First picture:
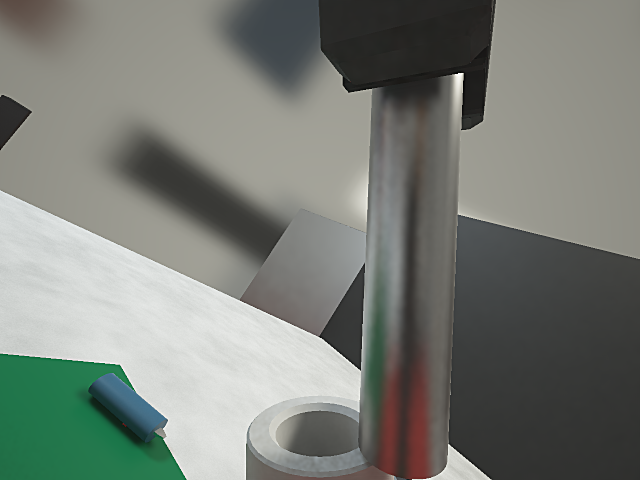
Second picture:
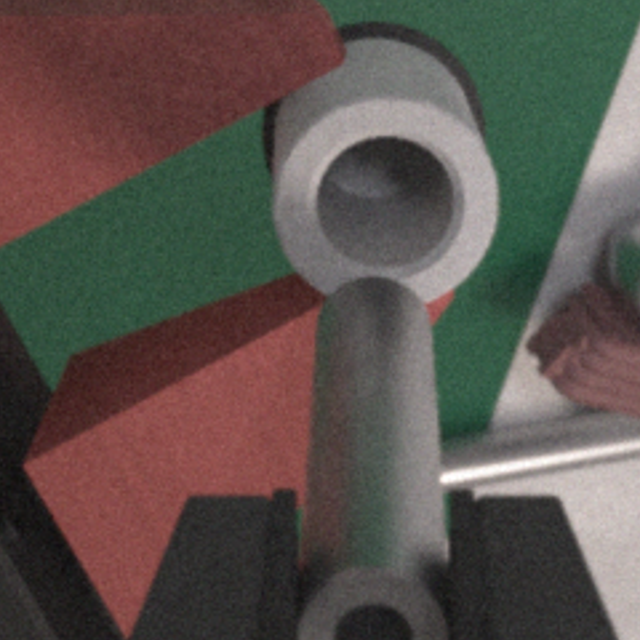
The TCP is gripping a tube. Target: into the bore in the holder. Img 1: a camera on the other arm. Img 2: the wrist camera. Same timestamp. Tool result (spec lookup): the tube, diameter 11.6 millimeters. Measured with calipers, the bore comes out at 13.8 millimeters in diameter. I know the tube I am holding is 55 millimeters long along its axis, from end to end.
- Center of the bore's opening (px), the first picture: [319, 425]
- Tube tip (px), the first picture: [401, 446]
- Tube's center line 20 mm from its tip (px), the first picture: [407, 298]
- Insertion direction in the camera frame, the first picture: [0.00, 1.00, -0.06]
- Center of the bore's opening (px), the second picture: [385, 205]
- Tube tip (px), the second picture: [373, 329]
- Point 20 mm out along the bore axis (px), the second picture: [396, 270]
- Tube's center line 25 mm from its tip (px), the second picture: [373, 445]
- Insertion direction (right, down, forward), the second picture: [-0.04, -0.30, 0.95]
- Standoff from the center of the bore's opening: 1 mm
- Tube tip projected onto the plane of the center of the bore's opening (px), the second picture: [373, 327]
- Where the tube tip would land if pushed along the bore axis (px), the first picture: [401, 451]

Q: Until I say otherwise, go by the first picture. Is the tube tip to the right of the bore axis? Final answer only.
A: Yes

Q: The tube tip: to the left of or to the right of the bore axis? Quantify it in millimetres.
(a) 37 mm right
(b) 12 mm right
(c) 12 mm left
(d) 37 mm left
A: b

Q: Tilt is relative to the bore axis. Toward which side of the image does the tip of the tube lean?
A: Left

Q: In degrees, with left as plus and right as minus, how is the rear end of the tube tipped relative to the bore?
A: -3°

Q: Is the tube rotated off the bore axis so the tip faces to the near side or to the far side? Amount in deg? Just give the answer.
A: 3° to the far side

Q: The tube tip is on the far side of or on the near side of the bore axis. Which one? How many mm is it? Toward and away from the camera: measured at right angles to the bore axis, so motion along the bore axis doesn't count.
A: 5 mm to the near side

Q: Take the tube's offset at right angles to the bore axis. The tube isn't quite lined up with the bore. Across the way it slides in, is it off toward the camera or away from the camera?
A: toward
